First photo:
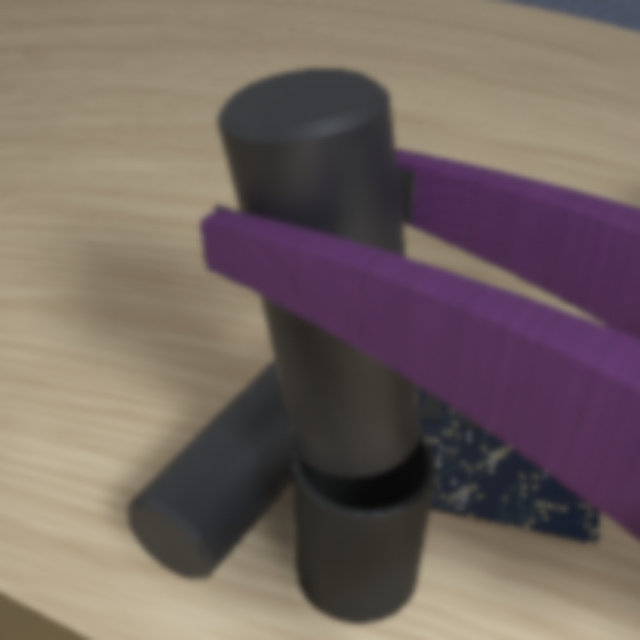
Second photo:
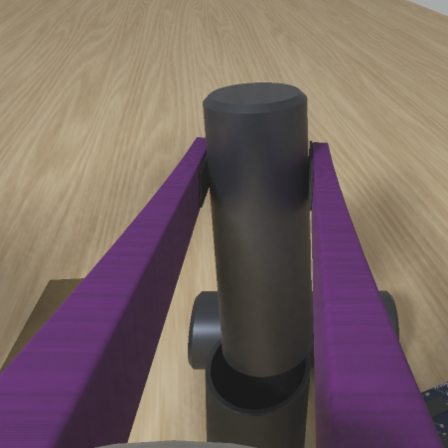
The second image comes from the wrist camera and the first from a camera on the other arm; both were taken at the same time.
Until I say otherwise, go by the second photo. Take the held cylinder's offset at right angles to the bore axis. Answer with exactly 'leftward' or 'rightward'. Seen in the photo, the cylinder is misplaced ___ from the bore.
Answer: rightward

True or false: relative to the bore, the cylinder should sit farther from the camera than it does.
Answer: False

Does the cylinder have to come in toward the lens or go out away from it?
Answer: in

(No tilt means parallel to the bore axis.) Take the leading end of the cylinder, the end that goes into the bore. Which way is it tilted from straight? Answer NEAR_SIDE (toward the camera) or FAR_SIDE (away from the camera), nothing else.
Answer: NEAR_SIDE

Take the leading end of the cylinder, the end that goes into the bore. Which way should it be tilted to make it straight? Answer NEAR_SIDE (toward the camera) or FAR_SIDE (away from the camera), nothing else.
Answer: FAR_SIDE

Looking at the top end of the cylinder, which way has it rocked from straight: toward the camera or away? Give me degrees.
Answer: Away from the camera, 7°

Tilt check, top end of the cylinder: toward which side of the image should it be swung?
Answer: Right

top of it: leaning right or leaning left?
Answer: left
